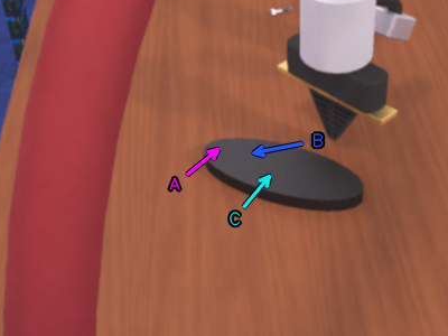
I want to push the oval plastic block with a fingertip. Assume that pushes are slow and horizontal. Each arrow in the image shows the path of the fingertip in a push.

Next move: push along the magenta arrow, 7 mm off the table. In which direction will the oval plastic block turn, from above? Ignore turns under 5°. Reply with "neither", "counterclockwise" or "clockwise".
clockwise
